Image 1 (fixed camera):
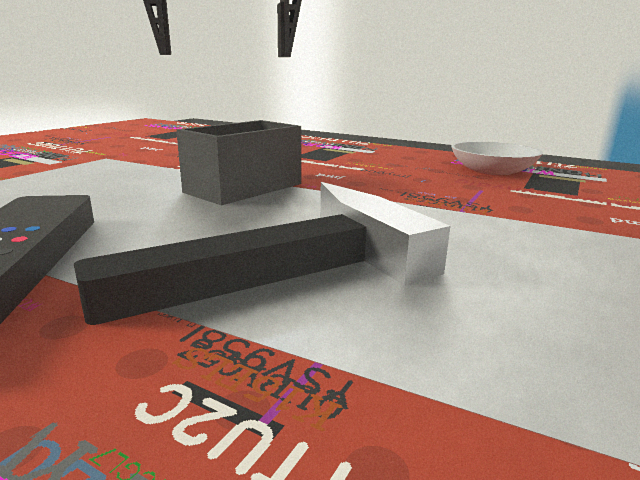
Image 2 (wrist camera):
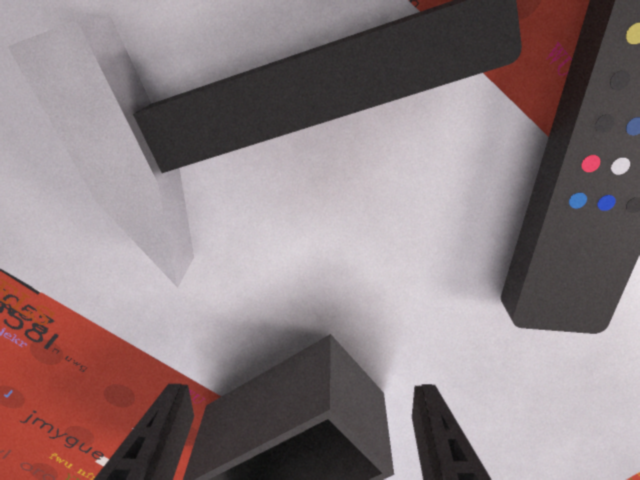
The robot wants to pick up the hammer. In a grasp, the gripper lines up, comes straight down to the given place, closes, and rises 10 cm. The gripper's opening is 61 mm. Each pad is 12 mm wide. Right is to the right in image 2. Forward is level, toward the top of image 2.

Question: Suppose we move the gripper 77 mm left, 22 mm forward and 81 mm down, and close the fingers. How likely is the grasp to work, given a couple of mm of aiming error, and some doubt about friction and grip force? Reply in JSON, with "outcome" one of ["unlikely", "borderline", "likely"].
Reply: {"outcome": "borderline"}

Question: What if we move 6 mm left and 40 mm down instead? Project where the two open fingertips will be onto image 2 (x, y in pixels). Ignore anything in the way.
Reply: (205, 313) and (378, 313)

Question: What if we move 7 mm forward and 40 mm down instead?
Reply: (219, 299) and (396, 298)
